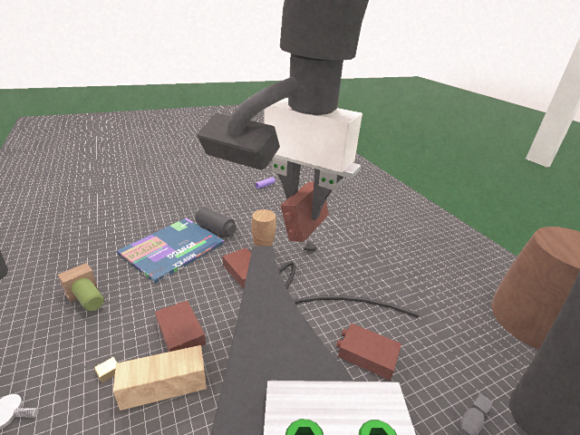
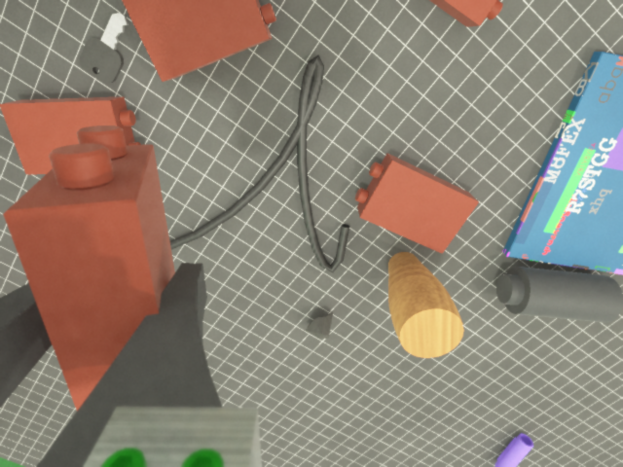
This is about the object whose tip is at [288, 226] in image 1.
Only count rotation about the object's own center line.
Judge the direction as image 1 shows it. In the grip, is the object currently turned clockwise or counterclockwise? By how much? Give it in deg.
17° counterclockwise
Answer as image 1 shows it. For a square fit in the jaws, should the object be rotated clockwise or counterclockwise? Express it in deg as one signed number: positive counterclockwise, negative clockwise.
-17
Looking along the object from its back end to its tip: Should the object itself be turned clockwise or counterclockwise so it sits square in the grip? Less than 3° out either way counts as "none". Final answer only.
counterclockwise
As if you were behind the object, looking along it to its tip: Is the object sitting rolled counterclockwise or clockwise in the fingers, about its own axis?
clockwise
